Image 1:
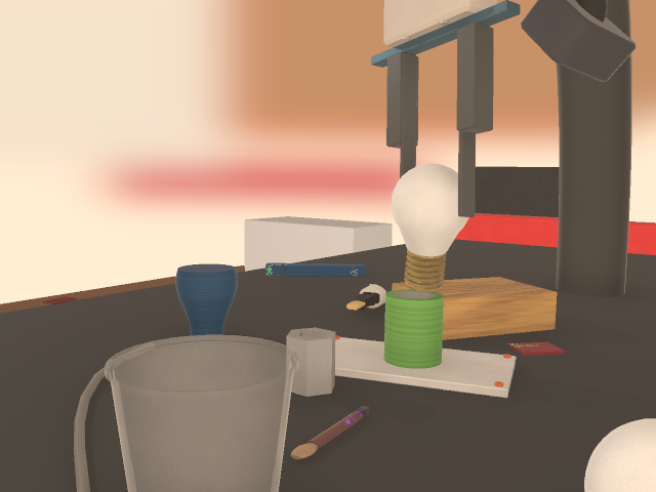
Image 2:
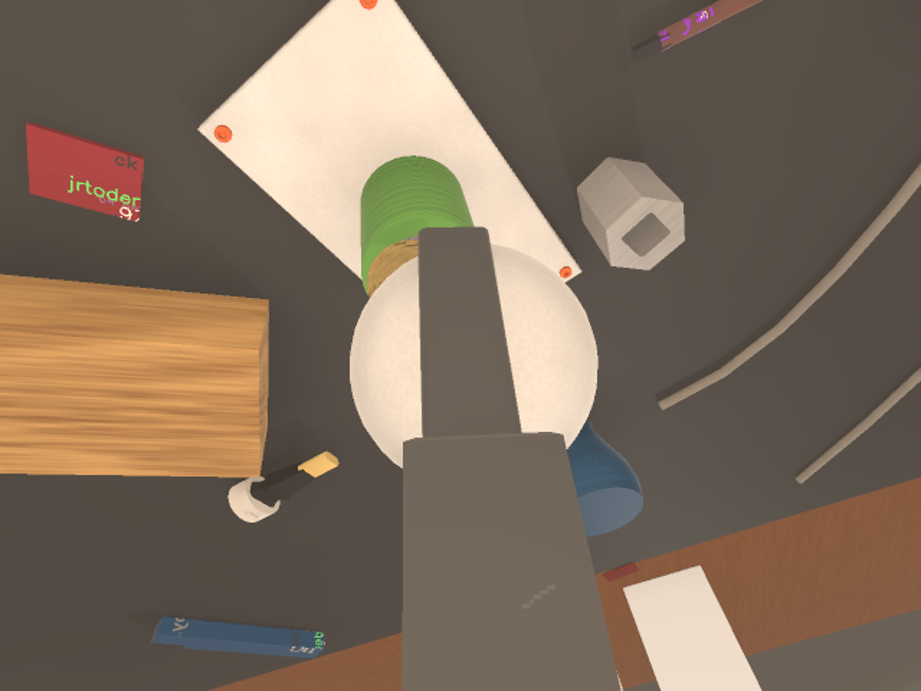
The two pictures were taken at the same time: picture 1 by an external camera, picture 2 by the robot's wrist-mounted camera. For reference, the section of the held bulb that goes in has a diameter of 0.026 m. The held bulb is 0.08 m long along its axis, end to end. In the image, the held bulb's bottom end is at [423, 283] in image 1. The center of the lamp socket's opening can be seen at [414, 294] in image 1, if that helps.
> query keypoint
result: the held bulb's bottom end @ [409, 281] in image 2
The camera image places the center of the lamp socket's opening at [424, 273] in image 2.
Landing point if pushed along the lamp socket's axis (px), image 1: [423, 294]

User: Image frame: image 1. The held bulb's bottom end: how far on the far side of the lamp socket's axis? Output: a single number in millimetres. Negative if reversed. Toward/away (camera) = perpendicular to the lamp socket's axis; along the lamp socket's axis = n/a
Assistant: 1.5
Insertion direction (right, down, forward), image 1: [-0.01, 0.99, 0.12]
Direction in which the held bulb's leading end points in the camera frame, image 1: [-0.02, 0.90, 0.43]
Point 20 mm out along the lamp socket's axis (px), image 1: [415, 264]
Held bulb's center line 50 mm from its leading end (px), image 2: [463, 353]

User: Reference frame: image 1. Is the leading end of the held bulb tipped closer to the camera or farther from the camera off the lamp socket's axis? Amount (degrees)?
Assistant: Farther, 19 degrees

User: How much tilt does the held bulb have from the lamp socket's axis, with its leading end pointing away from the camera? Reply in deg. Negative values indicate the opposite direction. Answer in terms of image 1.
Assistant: 19
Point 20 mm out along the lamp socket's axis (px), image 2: [431, 313]
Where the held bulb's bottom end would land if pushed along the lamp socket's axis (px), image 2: [407, 267]
